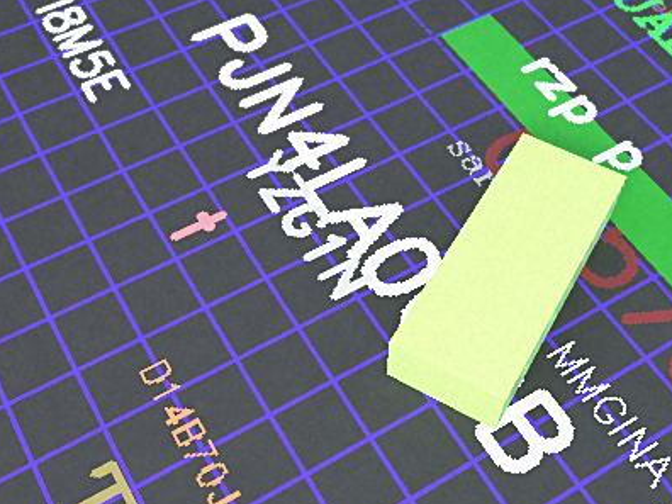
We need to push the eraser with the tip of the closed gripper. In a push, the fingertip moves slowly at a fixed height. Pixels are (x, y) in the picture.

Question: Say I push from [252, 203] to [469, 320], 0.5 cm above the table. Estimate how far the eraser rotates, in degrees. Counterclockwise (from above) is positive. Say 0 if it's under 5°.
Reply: 29
